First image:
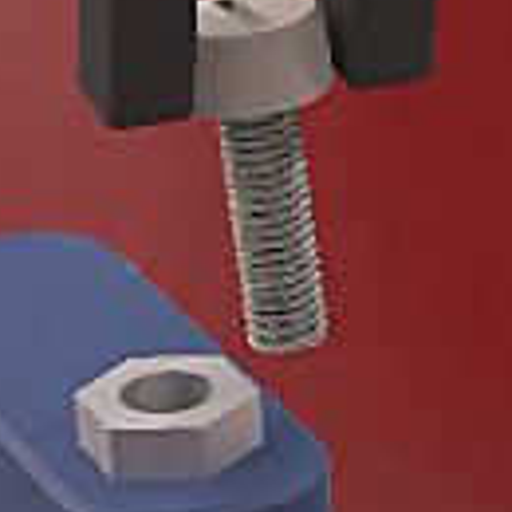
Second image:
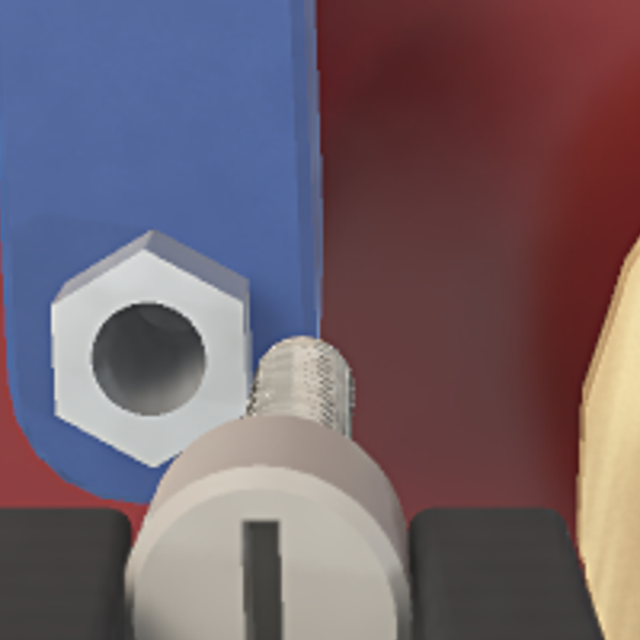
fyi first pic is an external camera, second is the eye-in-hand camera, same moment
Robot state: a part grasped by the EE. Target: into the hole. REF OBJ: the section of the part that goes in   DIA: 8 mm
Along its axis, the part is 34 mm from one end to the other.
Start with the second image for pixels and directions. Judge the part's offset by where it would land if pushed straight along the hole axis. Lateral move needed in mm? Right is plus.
-12 mm

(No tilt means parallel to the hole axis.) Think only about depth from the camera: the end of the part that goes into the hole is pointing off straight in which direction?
Away from the camera

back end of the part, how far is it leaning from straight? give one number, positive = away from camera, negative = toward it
-3°

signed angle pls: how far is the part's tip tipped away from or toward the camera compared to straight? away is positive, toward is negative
+3°

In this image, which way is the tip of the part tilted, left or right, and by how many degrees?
Right, 3 degrees

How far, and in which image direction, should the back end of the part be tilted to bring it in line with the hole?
3° to the right

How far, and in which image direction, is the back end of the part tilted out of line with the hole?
3° to the left
